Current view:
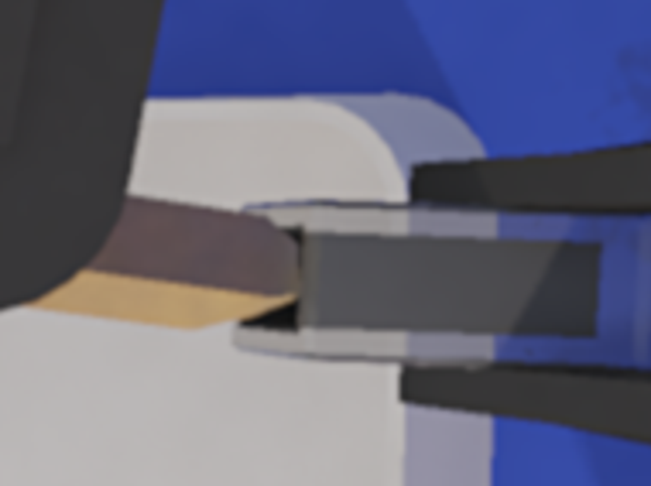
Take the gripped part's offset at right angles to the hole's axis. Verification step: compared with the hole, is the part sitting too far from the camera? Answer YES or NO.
NO
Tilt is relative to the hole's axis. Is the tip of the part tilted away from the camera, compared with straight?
Yes
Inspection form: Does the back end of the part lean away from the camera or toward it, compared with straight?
The back end leans 12° toward the camera.
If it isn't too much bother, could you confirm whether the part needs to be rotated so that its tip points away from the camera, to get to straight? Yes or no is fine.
No
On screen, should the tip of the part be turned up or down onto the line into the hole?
up
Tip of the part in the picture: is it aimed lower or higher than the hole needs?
lower
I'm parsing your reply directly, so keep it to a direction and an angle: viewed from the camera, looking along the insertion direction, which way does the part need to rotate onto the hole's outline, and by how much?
clockwise 17°
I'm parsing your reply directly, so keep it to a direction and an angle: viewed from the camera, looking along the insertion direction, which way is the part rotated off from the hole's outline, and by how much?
counterclockwise 17°
